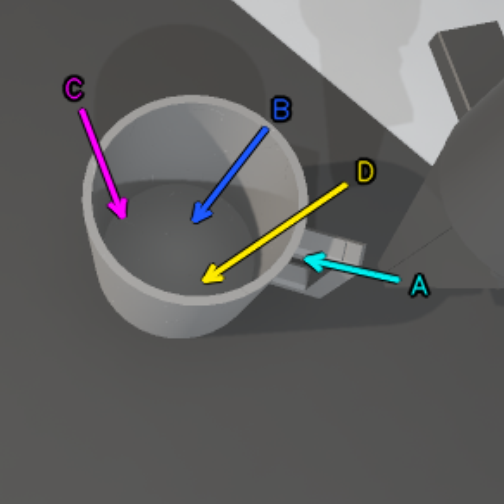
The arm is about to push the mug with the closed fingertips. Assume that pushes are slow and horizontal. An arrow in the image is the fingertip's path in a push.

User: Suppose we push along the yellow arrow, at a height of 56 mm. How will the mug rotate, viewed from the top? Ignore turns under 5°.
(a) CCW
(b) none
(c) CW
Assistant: c
